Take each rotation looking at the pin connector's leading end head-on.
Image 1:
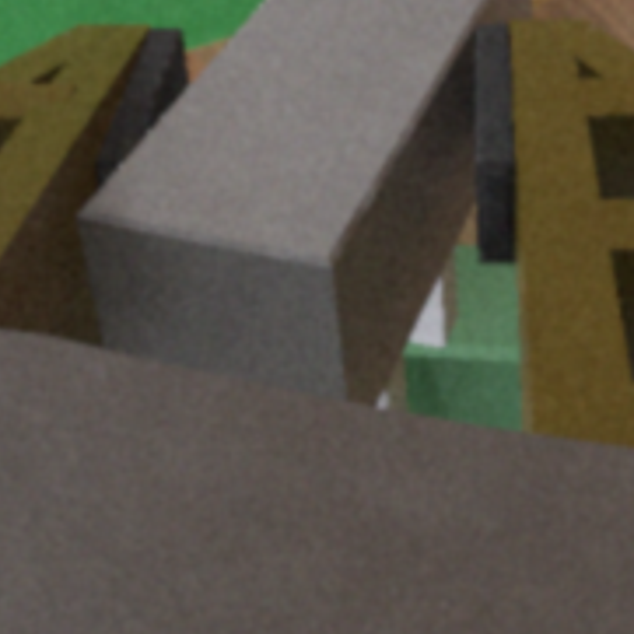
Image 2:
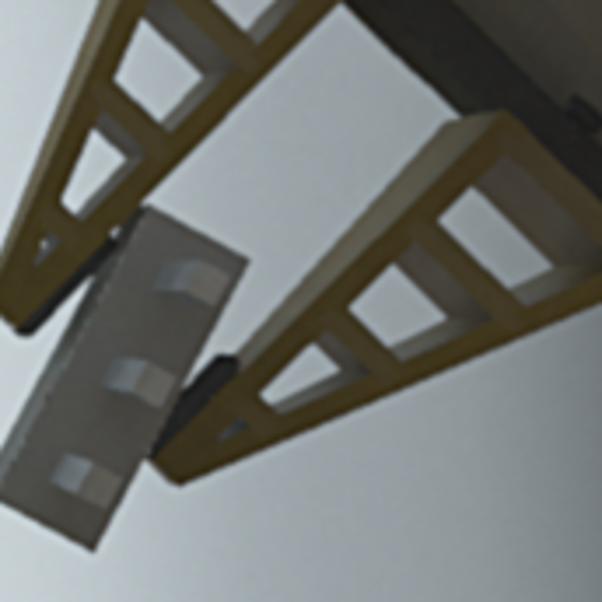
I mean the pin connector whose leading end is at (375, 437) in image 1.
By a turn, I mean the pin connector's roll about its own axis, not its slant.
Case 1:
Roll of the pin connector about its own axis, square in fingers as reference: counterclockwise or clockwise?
counterclockwise
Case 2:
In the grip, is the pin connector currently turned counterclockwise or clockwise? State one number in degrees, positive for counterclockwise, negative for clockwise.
16
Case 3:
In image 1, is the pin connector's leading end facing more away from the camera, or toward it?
away
